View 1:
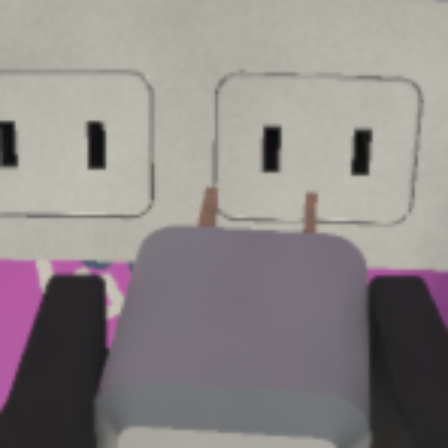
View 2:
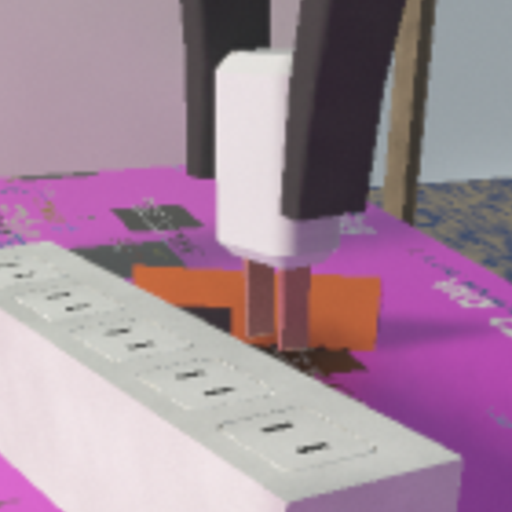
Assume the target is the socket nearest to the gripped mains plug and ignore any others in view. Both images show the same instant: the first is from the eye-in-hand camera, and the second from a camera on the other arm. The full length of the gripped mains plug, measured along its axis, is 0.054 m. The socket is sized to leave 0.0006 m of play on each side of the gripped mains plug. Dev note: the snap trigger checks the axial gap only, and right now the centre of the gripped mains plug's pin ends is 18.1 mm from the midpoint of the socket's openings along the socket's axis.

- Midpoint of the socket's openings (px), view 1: [316, 150]
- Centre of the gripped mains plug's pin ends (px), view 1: [260, 210]
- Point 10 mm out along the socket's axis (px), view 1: [319, 181]
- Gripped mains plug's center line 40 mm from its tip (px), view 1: [238, 388]
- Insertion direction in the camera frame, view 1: [0.03, -0.56, 0.83]
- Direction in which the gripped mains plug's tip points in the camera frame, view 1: [0.09, -0.56, 0.83]
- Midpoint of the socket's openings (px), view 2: [295, 437]
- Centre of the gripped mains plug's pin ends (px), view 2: [275, 342]
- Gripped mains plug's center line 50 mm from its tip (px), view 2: [278, 75]
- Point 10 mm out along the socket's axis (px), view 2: [297, 391]
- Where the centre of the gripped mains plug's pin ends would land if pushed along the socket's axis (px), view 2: [272, 425]
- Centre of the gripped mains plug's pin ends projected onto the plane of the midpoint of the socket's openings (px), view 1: [260, 151]
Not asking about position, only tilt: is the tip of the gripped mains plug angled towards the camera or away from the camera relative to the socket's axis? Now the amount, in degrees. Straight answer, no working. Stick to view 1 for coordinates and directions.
Away, 0.5°
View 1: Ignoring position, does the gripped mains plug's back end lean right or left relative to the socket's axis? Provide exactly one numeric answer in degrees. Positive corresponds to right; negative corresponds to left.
-3.6
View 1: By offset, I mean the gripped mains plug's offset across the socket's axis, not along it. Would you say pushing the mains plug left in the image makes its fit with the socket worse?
Yes
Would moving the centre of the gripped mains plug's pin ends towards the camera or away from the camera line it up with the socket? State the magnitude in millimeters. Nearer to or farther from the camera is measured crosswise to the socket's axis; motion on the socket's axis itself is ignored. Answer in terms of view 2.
Towards, 6.3 mm
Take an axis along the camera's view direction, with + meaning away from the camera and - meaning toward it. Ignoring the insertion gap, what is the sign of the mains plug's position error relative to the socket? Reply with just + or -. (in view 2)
+
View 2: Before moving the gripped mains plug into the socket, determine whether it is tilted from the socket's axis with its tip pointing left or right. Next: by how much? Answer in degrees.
Right, 2.0°
